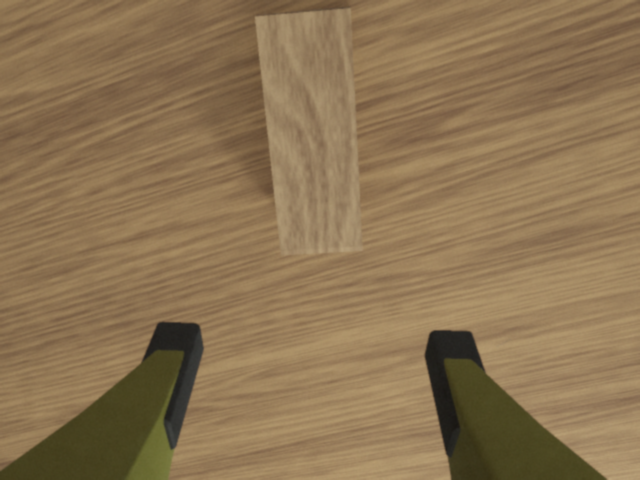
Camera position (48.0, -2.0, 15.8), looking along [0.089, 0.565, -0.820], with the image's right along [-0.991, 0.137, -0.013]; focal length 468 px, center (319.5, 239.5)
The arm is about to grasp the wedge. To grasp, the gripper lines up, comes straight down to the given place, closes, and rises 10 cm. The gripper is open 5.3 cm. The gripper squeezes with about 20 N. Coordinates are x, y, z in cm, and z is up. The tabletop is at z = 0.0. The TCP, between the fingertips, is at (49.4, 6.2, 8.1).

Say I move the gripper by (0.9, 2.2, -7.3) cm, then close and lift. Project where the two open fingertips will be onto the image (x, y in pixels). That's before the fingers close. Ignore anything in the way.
(237, 238) and (372, 242)

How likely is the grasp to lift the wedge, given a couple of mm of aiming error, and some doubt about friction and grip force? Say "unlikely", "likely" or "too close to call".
unlikely
